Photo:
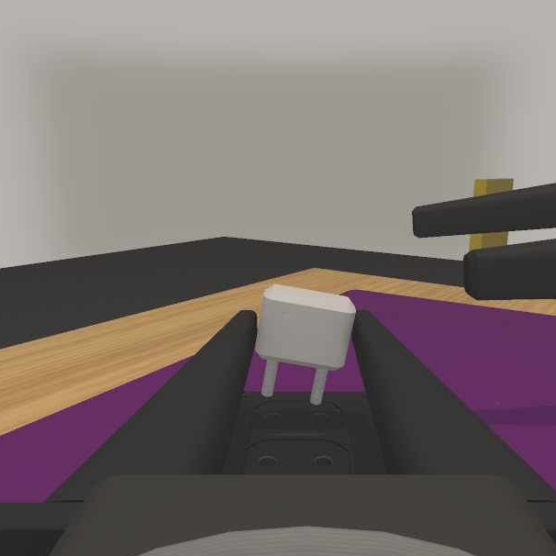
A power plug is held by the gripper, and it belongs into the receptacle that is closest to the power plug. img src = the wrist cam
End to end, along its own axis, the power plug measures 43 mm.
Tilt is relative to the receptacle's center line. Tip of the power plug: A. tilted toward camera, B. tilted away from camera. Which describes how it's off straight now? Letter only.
B
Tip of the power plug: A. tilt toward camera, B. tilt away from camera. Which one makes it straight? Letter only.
A
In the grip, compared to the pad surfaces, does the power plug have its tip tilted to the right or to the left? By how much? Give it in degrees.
left, 10°
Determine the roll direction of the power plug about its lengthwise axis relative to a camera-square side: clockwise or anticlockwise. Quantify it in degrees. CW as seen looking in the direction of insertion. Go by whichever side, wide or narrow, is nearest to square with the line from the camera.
anticlockwise, 4°
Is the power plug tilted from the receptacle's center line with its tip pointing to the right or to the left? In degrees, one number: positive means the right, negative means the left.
-10
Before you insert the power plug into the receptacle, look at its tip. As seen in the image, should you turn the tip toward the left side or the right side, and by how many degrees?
The right side, 10 degrees
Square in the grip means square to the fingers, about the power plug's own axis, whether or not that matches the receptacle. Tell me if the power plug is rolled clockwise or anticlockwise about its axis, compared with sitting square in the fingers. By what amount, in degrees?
0°
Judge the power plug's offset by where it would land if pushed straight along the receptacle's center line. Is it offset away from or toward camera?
Toward
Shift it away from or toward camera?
Away
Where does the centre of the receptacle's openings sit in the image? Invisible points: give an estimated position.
[296, 416]
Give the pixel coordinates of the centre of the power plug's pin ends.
[291, 398]
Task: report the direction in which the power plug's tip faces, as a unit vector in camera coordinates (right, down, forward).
[-0.18, 0.94, 0.29]
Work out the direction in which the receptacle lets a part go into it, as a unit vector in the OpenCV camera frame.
[0.00, 0.97, 0.25]
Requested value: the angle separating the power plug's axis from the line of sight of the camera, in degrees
63°
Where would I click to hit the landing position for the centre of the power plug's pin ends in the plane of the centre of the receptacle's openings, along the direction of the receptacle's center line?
[291, 422]
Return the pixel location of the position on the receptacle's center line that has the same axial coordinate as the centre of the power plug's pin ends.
[296, 393]
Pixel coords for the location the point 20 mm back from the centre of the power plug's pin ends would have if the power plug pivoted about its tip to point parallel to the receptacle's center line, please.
[290, 349]
